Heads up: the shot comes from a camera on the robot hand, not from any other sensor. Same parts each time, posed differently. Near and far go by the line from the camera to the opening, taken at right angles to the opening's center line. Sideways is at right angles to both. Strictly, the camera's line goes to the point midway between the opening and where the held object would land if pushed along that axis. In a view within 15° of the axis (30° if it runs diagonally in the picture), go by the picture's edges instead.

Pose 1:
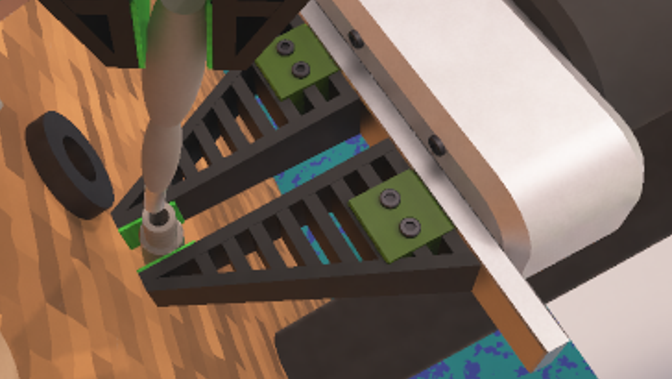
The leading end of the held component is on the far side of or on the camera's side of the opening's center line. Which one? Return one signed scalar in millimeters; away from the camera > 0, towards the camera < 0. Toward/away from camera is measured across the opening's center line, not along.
-2
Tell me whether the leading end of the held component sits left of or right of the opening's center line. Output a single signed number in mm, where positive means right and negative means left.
-1
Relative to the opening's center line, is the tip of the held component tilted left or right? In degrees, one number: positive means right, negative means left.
-7.2
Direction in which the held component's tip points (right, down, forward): [-0.07, 0.53, 0.85]

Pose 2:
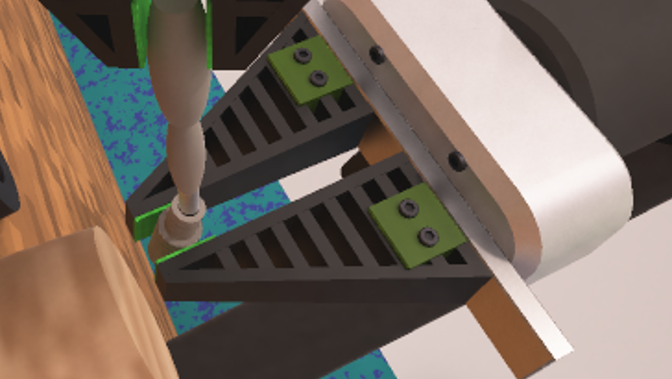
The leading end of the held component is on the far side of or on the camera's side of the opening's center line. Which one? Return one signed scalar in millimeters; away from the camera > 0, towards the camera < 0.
-4
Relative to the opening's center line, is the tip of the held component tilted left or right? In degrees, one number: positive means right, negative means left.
11.9
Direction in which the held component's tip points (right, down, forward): [0.06, 0.53, 0.84]

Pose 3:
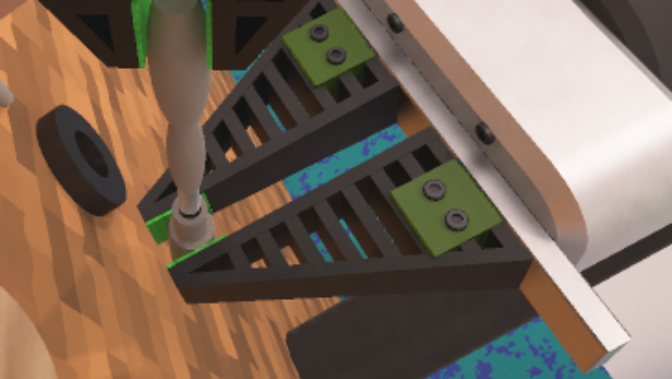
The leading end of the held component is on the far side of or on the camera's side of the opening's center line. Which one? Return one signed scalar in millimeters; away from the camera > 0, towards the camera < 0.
0
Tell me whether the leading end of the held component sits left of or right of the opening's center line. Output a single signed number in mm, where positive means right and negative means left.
0
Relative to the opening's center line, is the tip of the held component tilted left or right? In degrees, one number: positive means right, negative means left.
0.0
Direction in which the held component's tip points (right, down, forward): [0.06, 0.53, 0.84]

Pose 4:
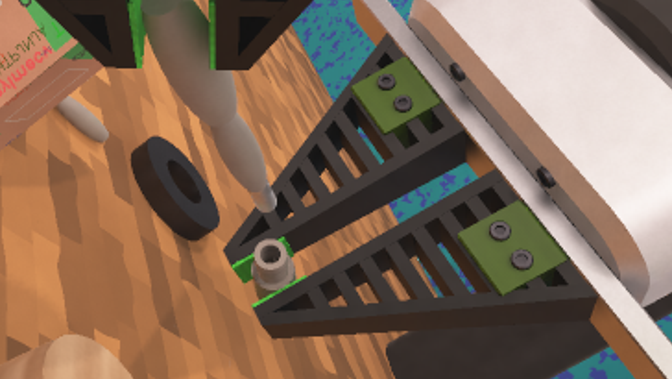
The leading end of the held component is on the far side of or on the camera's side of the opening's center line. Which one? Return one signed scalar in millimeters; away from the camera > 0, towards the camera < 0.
0
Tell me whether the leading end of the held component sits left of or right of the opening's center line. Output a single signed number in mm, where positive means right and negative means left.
1
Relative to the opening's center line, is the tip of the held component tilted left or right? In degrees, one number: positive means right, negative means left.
8.5
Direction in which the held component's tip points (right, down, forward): [0.33, 0.52, 0.79]

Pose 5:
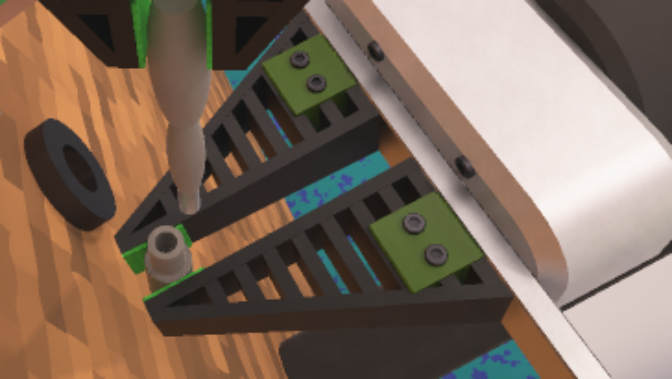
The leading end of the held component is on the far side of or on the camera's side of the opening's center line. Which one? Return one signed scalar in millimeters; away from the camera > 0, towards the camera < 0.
7
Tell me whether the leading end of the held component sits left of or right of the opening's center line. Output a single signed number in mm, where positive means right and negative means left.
6
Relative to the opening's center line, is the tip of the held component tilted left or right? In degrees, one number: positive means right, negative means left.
0.0
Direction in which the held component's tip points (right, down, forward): [0.06, 0.53, 0.84]

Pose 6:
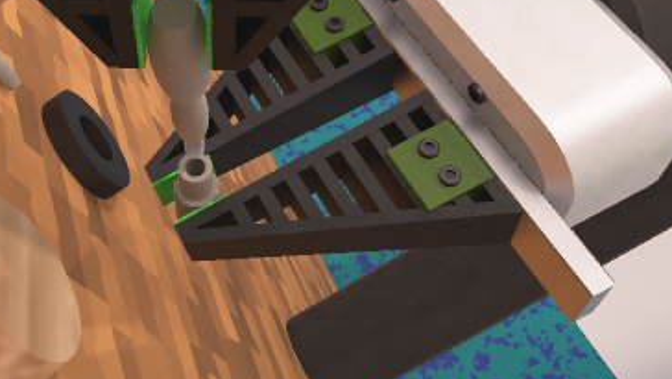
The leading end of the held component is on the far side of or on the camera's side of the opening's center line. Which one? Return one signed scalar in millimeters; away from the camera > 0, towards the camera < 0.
2
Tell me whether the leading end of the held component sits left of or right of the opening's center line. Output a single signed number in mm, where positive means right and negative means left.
0
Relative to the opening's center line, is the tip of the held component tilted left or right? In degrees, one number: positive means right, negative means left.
1.7
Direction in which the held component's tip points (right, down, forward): [0.08, 0.32, 0.94]

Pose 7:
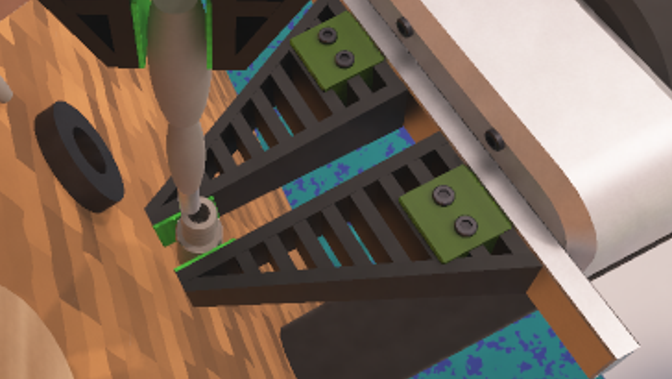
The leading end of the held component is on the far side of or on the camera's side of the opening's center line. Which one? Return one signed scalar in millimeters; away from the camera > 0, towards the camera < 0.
1
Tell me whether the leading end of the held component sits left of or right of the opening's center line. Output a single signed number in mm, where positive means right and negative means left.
-2
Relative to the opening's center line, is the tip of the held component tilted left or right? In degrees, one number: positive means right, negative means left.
0.8
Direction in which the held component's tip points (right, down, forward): [0.06, 0.53, 0.84]

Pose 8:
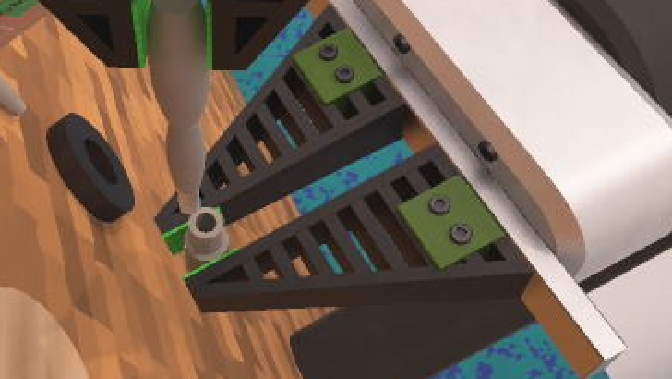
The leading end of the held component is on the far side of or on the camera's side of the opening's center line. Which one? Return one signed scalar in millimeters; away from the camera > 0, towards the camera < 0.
-1
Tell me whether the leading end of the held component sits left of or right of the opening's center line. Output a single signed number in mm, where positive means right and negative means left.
-3
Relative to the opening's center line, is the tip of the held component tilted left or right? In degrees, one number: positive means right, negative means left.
0.0
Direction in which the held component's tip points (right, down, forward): [0.06, 0.53, 0.84]
